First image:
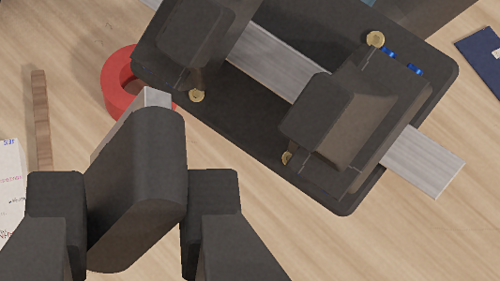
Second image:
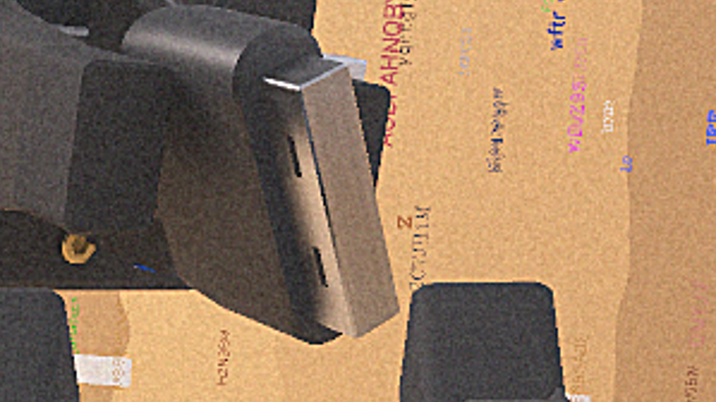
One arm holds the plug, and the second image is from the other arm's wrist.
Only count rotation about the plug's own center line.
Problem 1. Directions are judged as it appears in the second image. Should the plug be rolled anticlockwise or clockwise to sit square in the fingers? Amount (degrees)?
27° clockwise

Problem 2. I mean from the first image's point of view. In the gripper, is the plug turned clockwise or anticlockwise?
clockwise

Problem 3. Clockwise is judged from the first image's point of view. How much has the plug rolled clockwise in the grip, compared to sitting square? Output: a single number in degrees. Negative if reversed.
27
